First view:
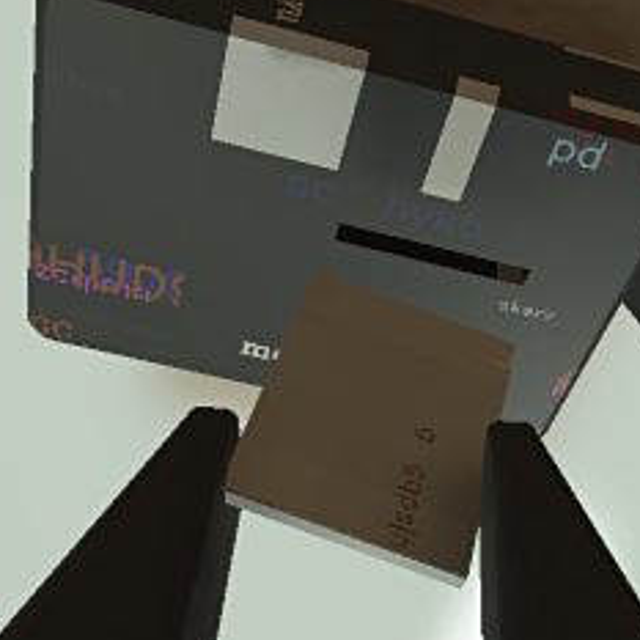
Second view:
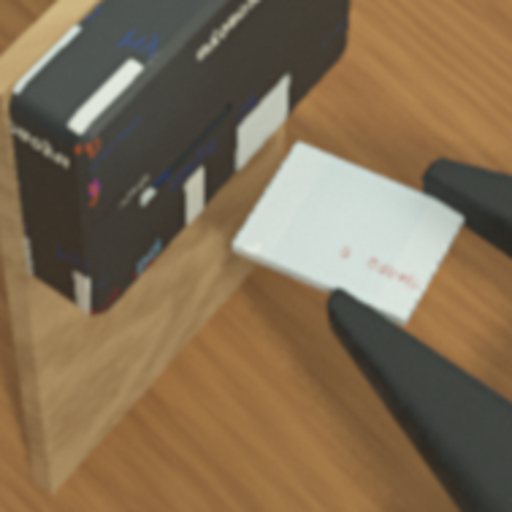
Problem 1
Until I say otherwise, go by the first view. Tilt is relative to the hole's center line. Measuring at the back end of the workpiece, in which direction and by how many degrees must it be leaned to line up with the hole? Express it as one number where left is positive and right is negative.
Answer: -9°

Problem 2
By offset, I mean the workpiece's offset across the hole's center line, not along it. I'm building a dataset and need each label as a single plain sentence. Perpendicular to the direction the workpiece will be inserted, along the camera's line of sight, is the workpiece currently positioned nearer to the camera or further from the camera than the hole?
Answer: It is positioned nearer to the camera.

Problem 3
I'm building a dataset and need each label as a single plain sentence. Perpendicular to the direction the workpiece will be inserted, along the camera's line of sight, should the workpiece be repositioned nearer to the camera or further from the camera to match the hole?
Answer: It should be repositioned further from the camera.

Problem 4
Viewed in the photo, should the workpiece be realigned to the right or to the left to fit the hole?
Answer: Right

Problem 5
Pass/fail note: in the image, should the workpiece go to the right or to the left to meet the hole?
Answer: To the right

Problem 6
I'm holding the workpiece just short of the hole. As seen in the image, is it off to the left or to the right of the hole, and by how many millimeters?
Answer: To the left, 1.9 mm

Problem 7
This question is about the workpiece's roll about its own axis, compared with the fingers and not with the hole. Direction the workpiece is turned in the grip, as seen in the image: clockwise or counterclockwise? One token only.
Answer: clockwise

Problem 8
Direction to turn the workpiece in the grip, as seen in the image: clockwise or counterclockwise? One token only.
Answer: counterclockwise

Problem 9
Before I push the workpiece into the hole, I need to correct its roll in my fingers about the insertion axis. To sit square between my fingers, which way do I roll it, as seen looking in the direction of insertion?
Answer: Counterclockwise
